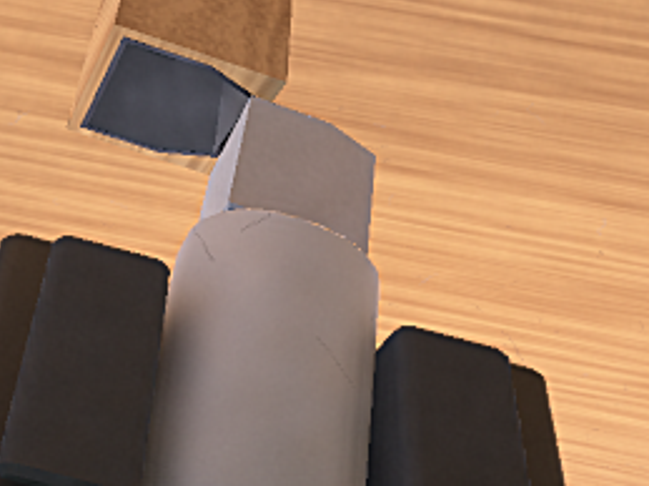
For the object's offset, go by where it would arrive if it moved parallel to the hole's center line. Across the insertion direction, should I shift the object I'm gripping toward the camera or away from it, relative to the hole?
I should shift it toward the camera.

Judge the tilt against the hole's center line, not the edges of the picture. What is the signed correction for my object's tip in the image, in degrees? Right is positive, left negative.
-5°

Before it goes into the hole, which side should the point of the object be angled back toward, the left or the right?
It should be angled back toward the left.

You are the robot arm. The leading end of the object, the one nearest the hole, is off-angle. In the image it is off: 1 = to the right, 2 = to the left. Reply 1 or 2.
1

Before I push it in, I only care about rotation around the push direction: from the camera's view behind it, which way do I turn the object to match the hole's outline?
Clockwise

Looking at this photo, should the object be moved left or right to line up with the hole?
It should be moved left.

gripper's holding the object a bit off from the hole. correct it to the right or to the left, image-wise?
to the left

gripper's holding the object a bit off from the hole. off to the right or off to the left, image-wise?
to the right
